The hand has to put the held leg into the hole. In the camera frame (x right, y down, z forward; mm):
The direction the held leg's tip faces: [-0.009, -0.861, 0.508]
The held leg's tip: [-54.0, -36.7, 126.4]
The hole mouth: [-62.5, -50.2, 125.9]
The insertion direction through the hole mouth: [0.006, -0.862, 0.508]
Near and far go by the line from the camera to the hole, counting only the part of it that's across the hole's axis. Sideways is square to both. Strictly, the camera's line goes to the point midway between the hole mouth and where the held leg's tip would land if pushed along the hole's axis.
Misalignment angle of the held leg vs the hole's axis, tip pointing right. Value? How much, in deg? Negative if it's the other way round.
-1
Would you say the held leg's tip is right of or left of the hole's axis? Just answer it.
right
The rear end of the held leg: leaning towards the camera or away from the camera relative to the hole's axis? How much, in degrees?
0 degrees
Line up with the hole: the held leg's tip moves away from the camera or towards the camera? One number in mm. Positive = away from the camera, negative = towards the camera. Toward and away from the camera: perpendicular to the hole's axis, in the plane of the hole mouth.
-1.2
